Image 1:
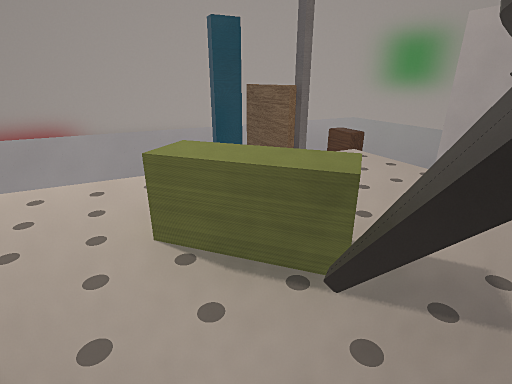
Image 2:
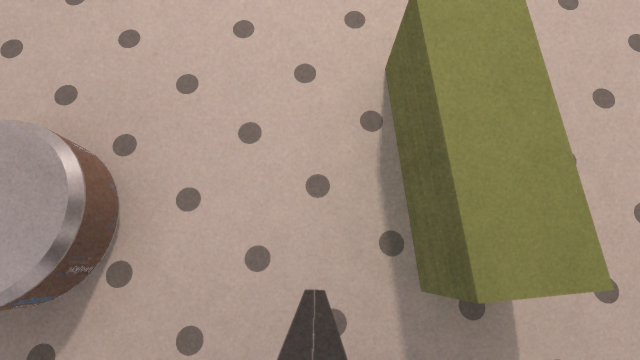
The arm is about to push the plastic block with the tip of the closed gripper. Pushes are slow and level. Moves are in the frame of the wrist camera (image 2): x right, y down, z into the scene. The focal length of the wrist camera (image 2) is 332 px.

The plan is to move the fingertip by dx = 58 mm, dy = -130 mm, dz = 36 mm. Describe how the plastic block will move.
It slides, and turns clockwise by about 15° (seen from above).

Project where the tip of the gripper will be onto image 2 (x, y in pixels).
(431, 12)

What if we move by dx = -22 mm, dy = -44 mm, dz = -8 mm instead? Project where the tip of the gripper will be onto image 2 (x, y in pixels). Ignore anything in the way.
(256, 184)

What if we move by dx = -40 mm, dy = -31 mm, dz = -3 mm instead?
(212, 217)
